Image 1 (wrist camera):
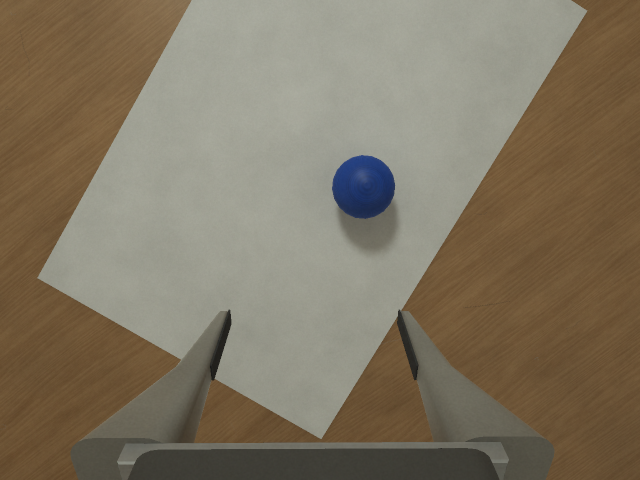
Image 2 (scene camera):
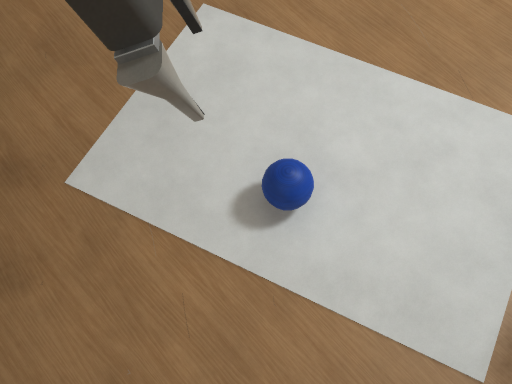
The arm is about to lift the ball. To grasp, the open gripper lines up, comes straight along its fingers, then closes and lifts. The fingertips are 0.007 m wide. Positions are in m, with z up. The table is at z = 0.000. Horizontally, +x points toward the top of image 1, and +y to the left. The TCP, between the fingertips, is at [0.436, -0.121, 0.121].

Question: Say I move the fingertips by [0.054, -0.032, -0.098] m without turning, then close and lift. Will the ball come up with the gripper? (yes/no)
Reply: yes
